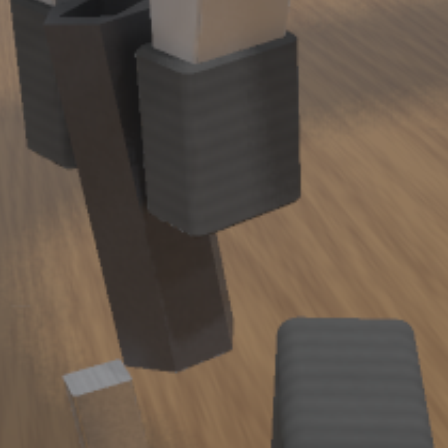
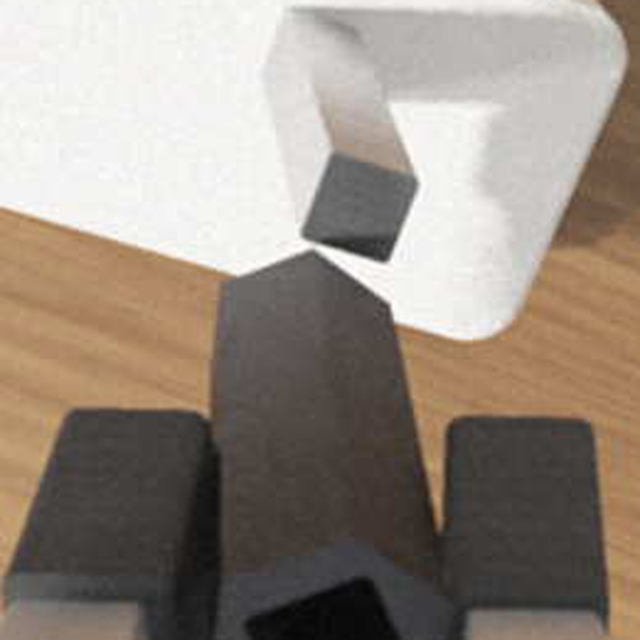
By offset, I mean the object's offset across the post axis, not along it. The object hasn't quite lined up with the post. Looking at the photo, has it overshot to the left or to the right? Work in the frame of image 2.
It has overshot to the left.
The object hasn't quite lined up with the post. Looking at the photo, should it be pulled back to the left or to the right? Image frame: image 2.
It should be pulled back to the right.
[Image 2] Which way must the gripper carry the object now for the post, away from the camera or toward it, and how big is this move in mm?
Toward the camera, 7.0 mm.
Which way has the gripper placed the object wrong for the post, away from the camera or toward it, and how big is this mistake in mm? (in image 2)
Away from the camera, 7.0 mm.
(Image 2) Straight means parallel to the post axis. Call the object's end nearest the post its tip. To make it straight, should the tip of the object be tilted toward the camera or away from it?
The tip should be tilted 2° toward the camera.
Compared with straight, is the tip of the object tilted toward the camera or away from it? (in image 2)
The tip is tilted 2° away from the camera.
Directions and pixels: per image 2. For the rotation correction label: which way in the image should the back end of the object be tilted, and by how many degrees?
Right, 3°
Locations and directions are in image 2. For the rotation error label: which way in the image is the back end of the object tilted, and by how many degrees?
Left, 3°
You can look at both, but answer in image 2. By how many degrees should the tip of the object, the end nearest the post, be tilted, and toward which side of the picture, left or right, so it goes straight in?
3° to the left
